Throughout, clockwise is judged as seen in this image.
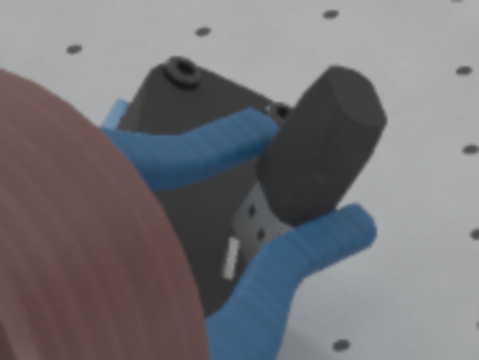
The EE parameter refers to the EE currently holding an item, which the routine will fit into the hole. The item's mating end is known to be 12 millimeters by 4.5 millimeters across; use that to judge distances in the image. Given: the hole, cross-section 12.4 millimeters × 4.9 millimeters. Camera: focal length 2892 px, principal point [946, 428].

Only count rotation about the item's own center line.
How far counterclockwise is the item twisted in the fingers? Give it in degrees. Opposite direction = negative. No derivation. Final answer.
-32
